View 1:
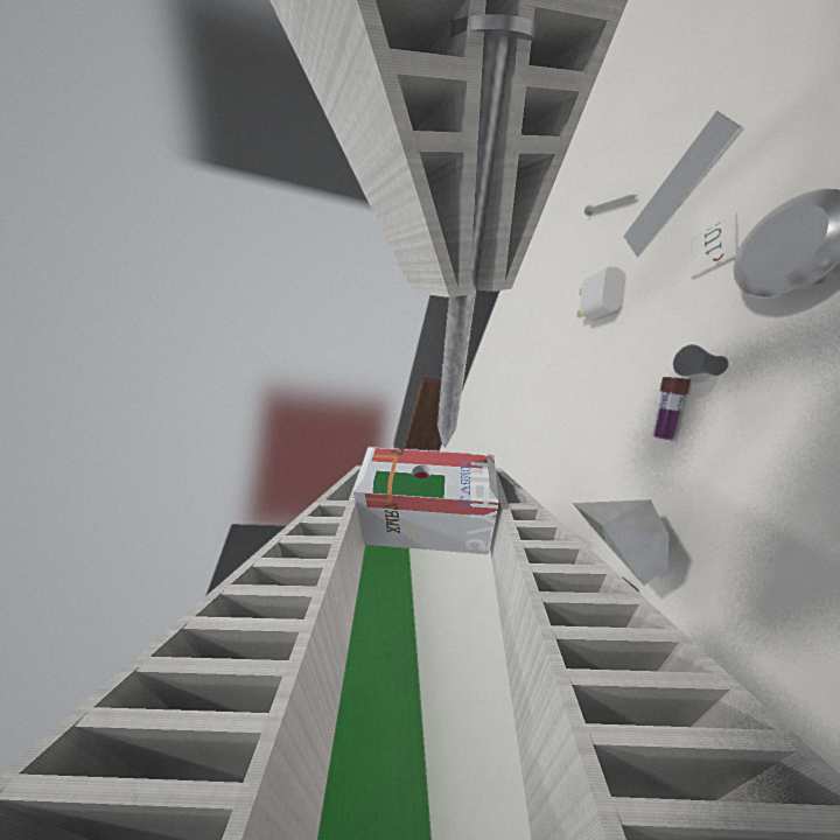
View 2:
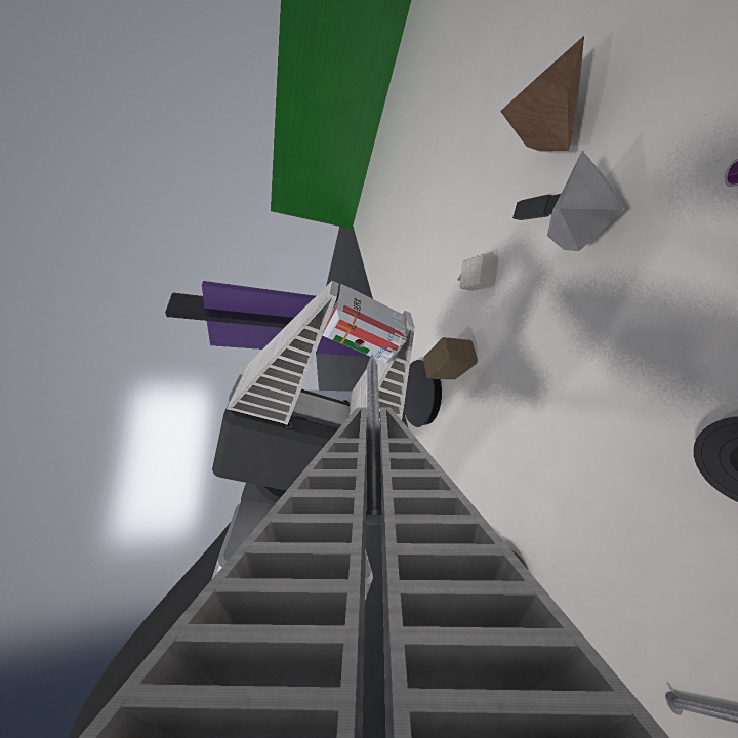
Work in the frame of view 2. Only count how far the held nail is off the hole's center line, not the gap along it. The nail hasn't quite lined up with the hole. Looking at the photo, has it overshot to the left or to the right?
It has overshot to the right.

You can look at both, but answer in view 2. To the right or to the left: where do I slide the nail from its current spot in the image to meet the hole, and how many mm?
To the left, 5.8 mm

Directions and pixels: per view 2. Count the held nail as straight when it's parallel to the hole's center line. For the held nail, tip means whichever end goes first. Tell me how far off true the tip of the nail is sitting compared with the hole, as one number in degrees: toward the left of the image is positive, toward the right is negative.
2°

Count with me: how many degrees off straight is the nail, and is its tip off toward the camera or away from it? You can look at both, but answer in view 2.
4 degrees, toward the camera.

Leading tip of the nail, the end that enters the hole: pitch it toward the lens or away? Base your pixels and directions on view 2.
Away
